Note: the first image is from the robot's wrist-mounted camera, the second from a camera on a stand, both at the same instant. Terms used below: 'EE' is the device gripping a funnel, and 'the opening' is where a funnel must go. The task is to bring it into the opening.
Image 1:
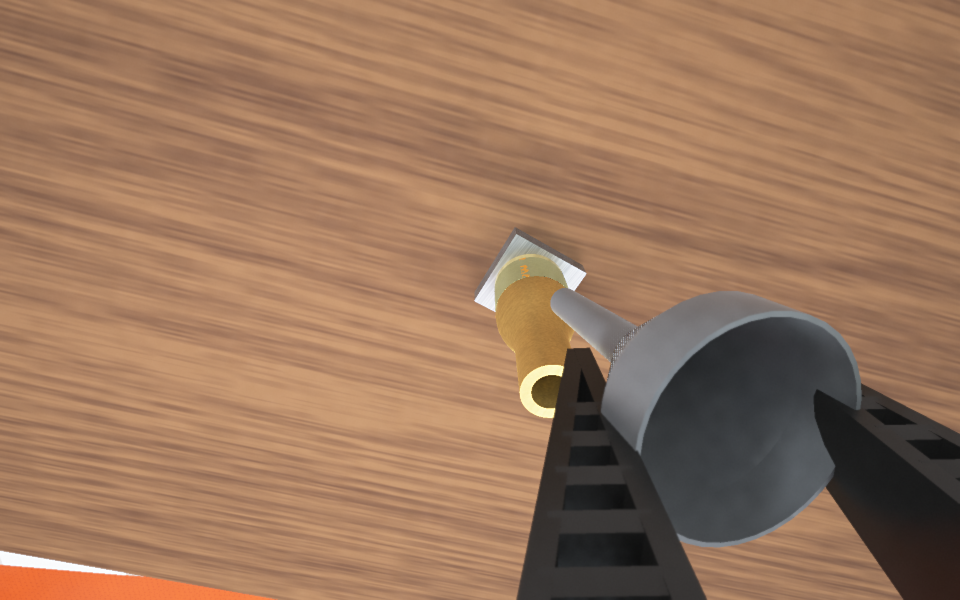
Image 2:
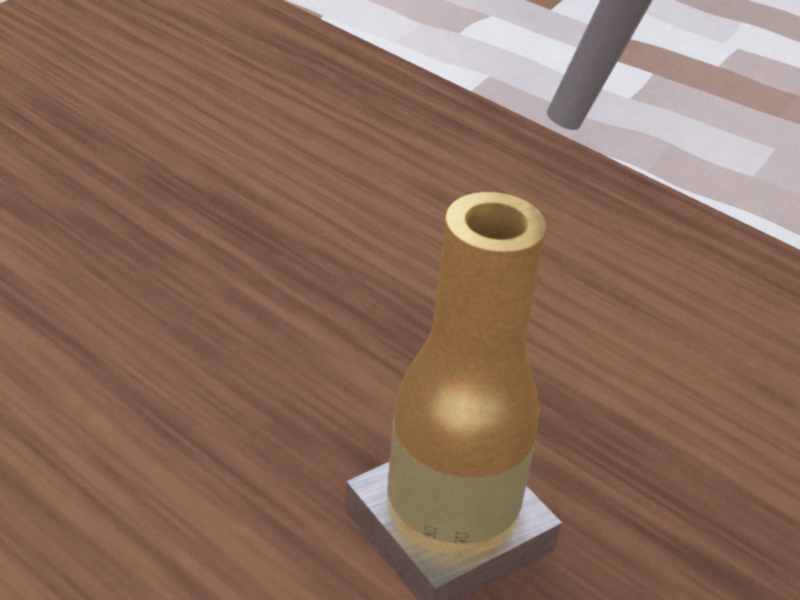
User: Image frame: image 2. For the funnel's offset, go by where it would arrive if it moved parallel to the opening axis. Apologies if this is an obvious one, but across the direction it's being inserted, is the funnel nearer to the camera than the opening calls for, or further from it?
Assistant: further

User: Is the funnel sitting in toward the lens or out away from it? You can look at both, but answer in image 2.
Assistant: out

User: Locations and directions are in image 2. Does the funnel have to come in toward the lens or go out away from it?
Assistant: in

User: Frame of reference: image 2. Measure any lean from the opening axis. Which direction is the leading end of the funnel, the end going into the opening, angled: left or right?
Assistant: left

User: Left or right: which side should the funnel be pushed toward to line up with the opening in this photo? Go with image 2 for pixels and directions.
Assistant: left

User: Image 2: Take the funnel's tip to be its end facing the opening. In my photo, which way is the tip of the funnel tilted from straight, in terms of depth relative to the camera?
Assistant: Toward the camera

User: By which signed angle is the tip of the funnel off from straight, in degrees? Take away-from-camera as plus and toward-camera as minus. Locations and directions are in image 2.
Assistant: -4°

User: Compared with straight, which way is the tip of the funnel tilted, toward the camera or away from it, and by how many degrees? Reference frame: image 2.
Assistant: Toward the camera, 4°
